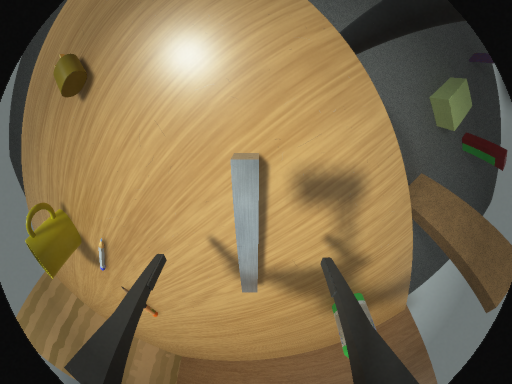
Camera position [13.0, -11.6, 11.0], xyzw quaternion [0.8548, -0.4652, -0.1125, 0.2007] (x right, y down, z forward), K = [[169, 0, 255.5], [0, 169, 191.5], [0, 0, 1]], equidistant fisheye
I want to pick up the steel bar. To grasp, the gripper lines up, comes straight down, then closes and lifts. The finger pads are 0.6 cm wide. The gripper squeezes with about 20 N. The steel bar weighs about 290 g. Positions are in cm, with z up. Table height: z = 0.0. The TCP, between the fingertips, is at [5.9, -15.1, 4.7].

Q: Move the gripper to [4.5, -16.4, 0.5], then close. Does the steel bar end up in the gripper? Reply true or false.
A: true

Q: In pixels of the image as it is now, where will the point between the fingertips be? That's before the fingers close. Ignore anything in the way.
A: [249, 238]

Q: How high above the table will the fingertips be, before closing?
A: 0.5 cm
